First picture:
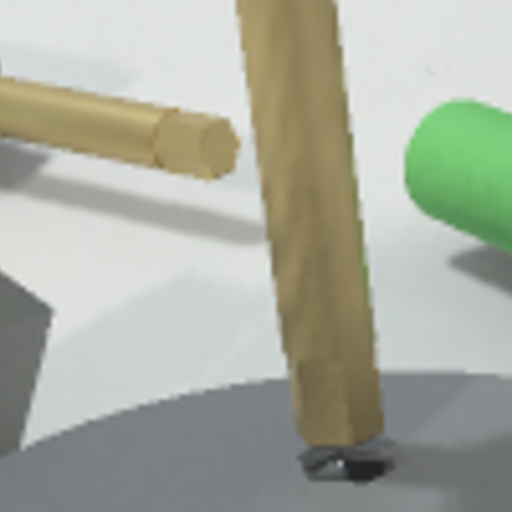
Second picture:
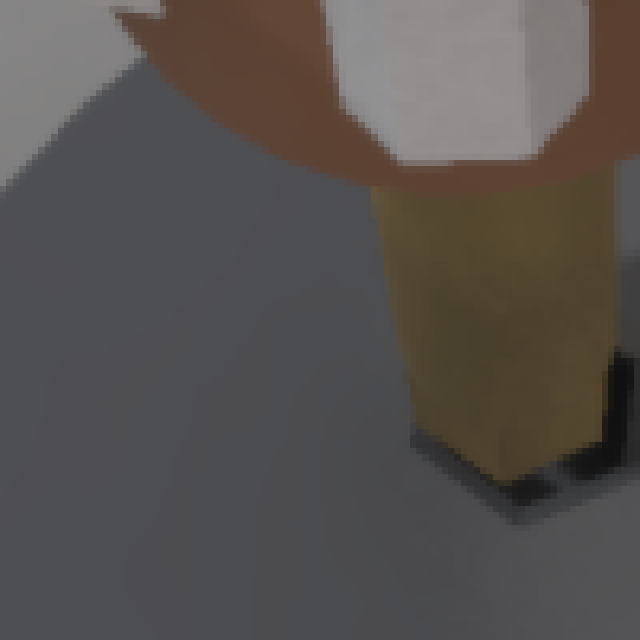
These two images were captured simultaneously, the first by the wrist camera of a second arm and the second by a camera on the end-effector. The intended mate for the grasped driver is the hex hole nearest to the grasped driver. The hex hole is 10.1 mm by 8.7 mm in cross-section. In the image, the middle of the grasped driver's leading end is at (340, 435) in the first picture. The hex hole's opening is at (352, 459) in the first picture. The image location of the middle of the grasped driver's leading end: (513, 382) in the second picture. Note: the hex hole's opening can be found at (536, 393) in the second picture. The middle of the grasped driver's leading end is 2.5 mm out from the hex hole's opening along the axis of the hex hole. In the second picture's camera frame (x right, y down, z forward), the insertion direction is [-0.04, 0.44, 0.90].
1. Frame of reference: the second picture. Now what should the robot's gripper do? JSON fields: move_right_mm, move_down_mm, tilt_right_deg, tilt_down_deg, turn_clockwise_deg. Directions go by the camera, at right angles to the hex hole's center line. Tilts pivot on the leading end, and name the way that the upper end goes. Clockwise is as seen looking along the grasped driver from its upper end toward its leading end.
{"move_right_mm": 1.2, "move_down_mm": -0.2, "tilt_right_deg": 3, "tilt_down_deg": 1, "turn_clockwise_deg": 2}
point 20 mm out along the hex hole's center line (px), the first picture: (335, 279)
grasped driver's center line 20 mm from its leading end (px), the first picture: (317, 251)
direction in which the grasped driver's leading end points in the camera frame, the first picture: [0.12, 0.90, 0.43]
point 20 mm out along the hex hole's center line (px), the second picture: (553, 269)
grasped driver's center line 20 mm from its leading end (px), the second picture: (500, 248)
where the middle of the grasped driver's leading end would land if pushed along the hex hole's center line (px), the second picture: (511, 397)
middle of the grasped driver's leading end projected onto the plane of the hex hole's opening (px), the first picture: (342, 457)

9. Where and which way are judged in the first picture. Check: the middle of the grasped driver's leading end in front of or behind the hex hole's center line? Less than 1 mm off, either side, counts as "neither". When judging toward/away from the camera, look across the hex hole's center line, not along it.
neither
